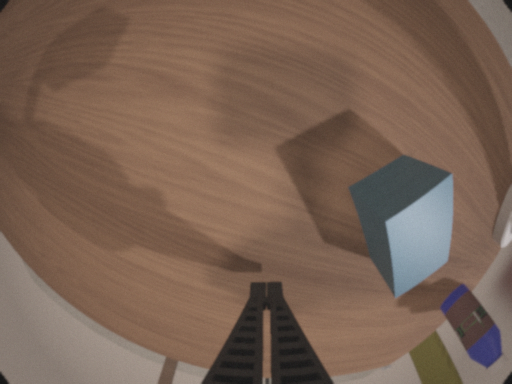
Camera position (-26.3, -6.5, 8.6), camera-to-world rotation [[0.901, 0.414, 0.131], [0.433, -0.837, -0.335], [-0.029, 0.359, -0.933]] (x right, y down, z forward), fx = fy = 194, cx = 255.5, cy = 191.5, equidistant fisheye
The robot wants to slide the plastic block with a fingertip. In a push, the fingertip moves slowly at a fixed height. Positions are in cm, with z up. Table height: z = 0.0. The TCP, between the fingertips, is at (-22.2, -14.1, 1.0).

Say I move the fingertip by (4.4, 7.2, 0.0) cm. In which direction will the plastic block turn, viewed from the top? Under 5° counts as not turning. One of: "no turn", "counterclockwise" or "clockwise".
clockwise
